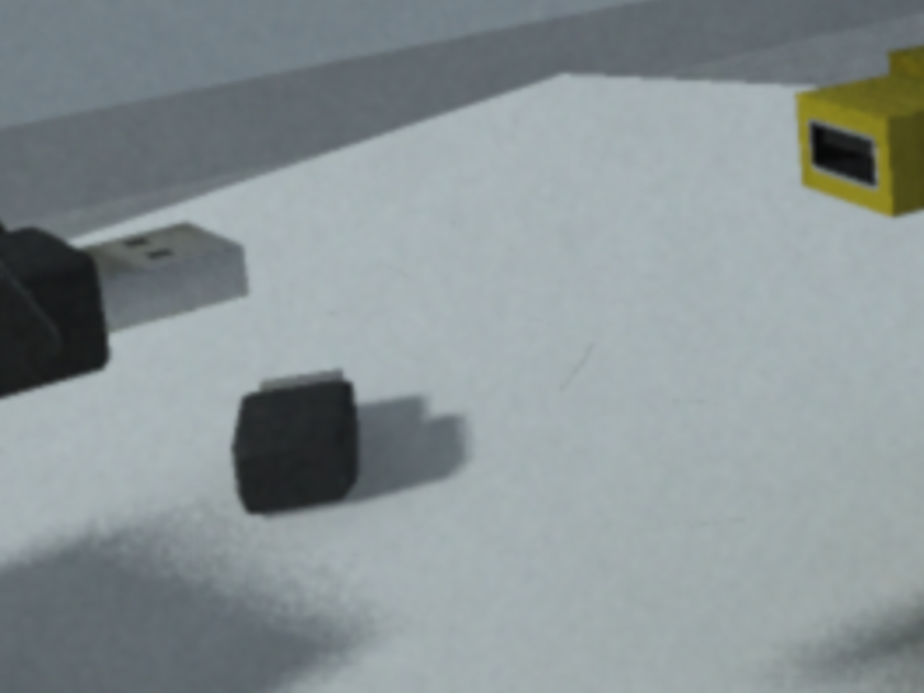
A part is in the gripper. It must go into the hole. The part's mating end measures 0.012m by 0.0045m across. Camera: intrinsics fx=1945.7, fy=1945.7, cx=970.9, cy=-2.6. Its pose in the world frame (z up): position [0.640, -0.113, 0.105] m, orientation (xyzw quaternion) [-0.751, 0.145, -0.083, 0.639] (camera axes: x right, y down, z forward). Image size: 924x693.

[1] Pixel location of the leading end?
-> (219, 257)
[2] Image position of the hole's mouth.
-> (842, 153)
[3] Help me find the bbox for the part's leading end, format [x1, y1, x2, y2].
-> [188, 220, 251, 296]
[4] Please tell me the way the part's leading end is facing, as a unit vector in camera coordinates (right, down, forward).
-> [0.73, -0.16, 0.66]
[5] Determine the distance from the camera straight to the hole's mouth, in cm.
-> 19.7 cm
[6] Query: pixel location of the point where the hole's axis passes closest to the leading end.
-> (235, 290)
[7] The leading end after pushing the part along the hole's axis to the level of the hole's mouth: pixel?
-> (819, 127)
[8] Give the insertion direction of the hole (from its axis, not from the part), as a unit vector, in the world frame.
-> [0.96, 0.28, 0.00]
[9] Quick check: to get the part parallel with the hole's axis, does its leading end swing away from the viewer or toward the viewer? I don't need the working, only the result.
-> Toward
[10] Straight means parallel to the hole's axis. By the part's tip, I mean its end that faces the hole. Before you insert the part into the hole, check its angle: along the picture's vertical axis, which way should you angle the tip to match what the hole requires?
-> Down
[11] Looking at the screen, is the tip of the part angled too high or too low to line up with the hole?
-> Too high
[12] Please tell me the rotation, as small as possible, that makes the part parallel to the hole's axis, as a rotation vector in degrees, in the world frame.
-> [0, 0, -7]
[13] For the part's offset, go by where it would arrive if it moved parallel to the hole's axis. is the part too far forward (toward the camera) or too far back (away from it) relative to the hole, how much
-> too far back, 3.4 mm
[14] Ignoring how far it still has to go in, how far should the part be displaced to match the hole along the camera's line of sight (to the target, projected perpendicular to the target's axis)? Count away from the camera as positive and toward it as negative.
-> -3.4 mm
